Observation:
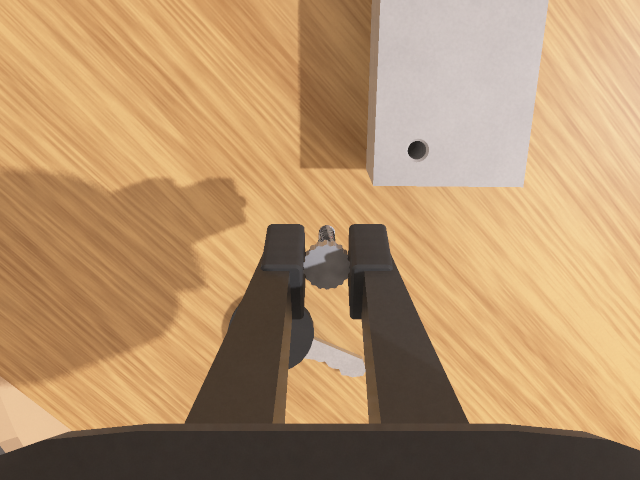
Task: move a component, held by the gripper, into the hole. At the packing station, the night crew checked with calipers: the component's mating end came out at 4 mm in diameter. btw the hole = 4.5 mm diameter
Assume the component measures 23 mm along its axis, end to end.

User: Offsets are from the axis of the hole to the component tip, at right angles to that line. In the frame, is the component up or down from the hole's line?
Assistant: It's down from the line in the frame.
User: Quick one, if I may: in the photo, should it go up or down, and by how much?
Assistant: Up, 18.8 mm
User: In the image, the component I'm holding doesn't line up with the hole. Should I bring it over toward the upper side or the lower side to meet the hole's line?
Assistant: upper
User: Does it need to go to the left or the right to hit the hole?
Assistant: right
